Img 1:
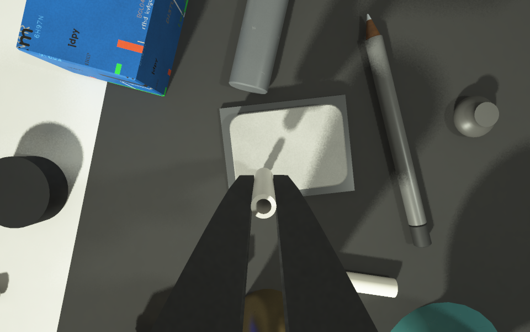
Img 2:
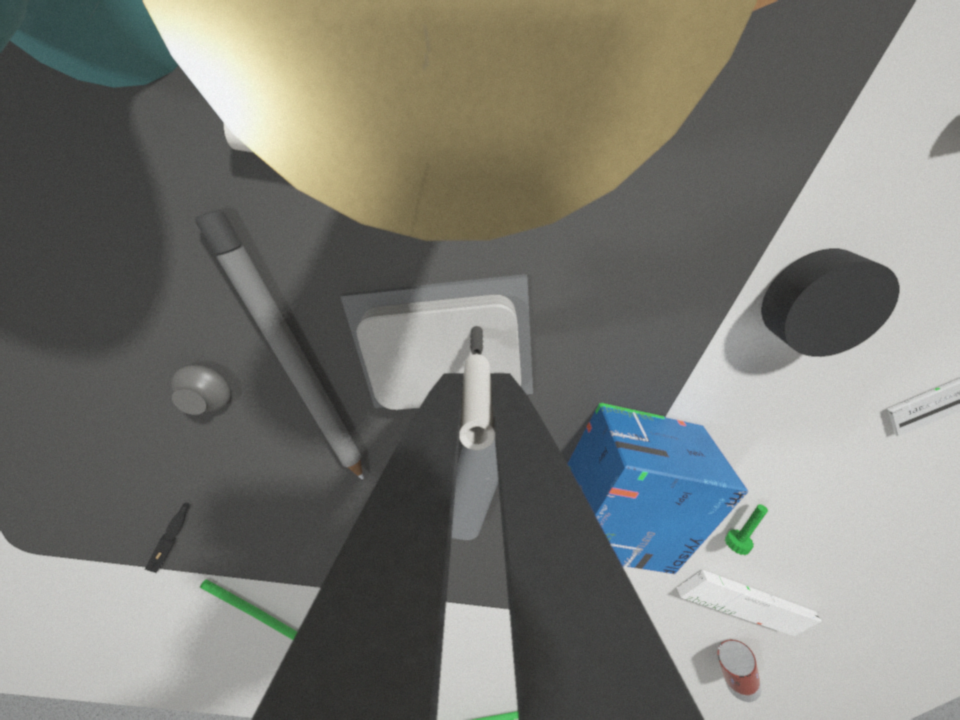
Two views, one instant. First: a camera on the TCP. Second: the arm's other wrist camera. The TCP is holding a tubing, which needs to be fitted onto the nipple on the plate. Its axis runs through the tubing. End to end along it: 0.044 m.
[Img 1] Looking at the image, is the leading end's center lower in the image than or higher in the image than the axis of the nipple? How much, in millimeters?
Higher, 1.2 mm
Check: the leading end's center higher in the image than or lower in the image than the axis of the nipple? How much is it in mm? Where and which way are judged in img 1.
Higher, 1.2 mm
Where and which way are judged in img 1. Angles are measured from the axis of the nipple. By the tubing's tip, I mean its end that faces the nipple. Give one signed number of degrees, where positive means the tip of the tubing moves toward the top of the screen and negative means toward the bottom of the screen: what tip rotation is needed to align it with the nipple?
-9.2
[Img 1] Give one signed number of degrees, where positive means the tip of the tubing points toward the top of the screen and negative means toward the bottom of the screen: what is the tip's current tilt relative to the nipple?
9.2
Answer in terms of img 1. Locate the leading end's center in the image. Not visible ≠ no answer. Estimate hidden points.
(263, 176)
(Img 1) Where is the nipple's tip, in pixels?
(263, 177)
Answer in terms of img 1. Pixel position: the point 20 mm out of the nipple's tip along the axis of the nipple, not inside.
(263, 181)
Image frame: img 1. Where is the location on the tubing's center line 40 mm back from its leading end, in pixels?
(263, 202)
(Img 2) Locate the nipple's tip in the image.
(476, 352)
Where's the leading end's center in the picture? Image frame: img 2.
(476, 366)
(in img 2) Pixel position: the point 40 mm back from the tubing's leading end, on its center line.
(477, 426)
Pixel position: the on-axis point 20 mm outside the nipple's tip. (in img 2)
(476, 383)
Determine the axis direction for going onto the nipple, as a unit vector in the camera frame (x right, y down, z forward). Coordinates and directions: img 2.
[-0.01, -0.53, 0.85]
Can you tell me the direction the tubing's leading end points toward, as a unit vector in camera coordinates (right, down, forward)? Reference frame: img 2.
[-0.01, -0.39, 0.92]
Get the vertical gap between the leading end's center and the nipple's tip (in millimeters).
7.8 mm
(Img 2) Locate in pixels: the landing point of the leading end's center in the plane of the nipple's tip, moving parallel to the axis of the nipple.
(476, 354)
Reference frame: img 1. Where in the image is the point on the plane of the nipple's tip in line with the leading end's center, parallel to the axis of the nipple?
(263, 175)
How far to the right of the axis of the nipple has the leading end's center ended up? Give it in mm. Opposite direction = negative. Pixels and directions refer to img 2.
-0.1
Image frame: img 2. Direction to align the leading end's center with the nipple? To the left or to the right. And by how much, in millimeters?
Right, 0.1 mm
